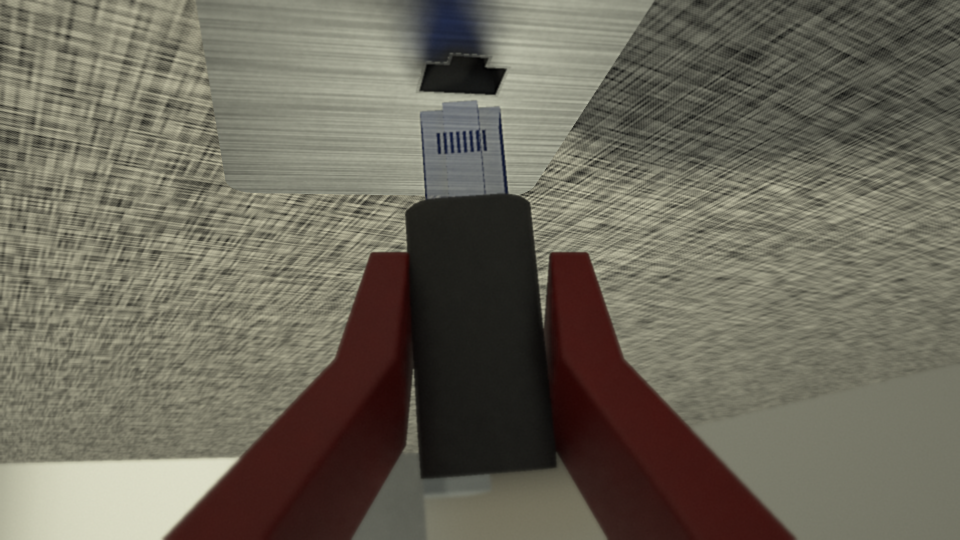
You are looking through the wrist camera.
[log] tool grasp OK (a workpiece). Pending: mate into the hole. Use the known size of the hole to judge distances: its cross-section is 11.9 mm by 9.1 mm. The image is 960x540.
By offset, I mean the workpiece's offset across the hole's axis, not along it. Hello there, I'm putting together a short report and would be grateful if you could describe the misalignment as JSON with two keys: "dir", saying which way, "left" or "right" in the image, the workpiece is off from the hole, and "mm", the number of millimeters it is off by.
{"dir": "left", "mm": 1}

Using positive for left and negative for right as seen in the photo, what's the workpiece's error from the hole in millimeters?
+1 mm

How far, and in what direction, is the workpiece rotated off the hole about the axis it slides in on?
13 degrees counterclockwise

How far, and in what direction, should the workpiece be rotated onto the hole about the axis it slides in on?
13 degrees clockwise

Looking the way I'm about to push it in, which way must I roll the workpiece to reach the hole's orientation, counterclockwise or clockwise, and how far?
Clockwise, 13°.

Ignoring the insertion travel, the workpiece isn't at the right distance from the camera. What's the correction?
Bring it closer to the camera.

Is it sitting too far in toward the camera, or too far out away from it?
Too far out away from it

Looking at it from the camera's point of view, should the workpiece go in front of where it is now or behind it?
front

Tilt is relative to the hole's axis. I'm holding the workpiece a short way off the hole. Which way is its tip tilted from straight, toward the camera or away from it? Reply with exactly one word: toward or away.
toward

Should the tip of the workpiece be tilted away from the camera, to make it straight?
Yes

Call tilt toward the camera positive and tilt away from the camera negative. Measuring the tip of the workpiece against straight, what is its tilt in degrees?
+4°
